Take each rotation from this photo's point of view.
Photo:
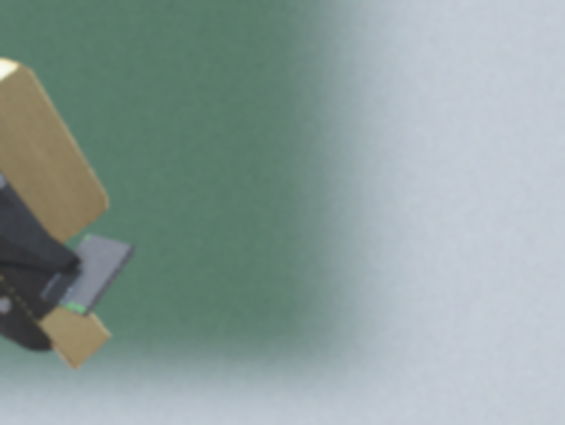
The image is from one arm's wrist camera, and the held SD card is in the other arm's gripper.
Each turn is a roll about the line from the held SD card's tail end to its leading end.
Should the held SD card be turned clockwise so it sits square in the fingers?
yes
